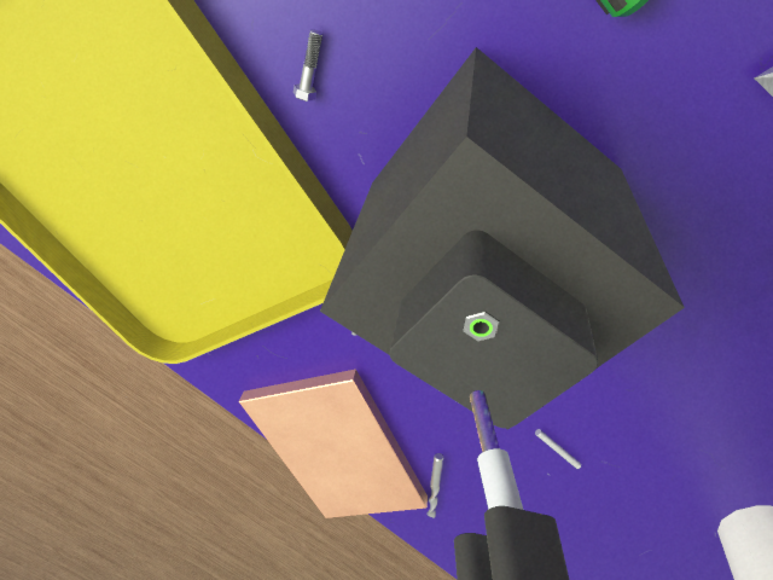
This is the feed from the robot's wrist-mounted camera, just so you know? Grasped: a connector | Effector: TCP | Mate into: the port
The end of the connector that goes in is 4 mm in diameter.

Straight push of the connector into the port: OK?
Not yet. Swing the connector's rear end 13.0 degrees left and 7.5 degrees closer to the camera, pivoting on its tip. Move the connector 0.6 mm right and 0.7 mm closer to the camera. Then push it straight in.
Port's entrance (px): (481, 327)
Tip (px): (476, 393)
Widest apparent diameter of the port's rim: 17 px
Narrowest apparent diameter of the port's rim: 13 px
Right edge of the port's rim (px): (489, 328)
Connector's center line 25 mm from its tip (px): (500, 486)
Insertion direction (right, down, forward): [0.14, -0.59, 0.80]
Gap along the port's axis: 25.1 mm
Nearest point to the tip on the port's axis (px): (479, 391)
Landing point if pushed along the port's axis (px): (478, 329)
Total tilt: 14.9 degrees
